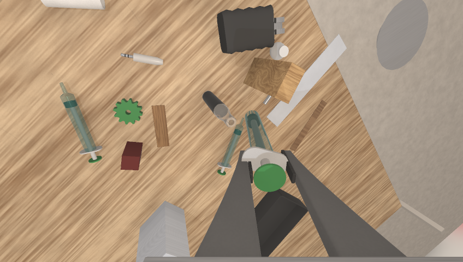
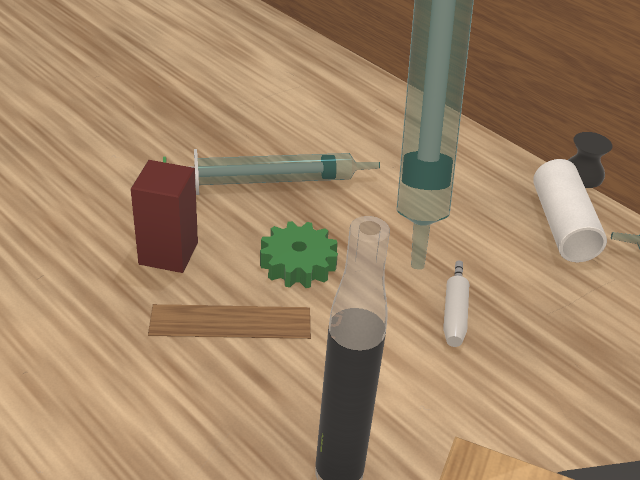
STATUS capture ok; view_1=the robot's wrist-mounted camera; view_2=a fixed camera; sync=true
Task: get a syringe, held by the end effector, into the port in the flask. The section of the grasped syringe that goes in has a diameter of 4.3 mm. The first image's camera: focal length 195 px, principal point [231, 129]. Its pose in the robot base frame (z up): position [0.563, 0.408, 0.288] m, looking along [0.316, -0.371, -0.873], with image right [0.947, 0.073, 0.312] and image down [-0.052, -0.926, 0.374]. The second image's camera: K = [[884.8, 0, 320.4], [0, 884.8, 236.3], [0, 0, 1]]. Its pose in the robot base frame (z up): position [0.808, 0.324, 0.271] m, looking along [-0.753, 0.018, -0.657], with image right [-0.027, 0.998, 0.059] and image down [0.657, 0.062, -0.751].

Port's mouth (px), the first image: [231, 122]
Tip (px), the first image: [250, 112]
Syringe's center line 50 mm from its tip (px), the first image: [256, 132]
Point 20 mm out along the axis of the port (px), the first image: [238, 130]
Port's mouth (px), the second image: [369, 228]
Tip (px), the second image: [417, 266]
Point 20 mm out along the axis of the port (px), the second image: [377, 169]
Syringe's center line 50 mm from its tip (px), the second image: [436, 71]
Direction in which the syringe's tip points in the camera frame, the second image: [-0.05, 0.92, 0.39]
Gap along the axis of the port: 3.5 mm
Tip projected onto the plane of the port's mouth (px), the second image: [415, 276]
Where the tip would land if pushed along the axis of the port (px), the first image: [249, 110]
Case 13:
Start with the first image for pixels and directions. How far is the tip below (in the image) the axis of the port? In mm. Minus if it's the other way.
-10.2
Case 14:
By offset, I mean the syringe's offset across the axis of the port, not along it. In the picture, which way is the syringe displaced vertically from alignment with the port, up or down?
Up
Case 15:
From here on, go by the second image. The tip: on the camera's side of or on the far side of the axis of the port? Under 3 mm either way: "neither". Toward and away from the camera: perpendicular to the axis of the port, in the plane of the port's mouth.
Camera's side
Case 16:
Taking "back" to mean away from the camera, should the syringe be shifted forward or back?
back
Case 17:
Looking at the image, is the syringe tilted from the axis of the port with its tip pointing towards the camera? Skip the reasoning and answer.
Yes
